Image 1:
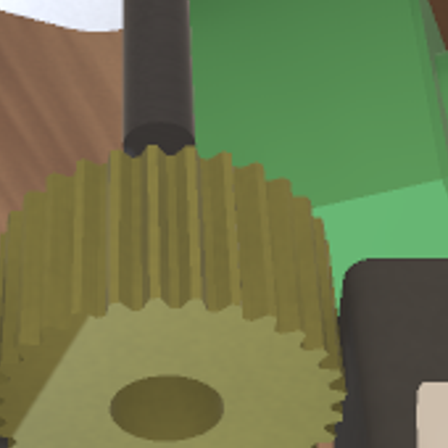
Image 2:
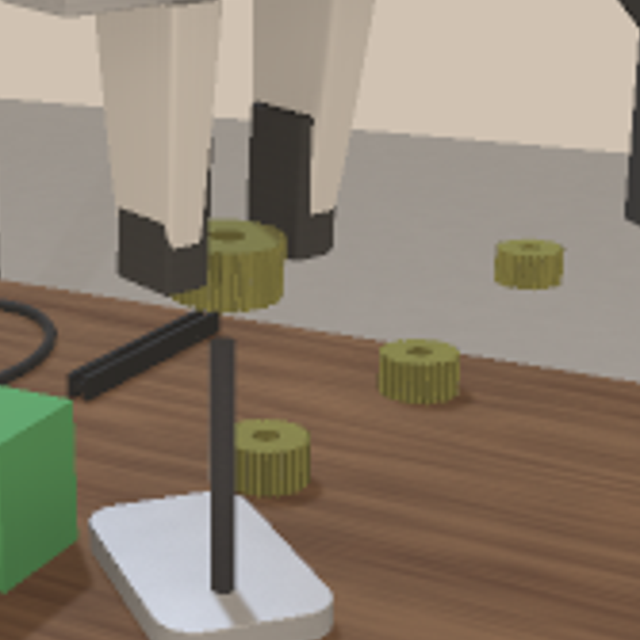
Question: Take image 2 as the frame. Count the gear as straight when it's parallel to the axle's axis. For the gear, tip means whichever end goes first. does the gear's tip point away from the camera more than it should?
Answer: yes
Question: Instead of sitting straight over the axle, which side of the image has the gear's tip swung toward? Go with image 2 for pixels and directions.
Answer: Left
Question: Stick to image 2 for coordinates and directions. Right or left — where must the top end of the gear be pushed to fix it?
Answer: It must be pushed to the left.
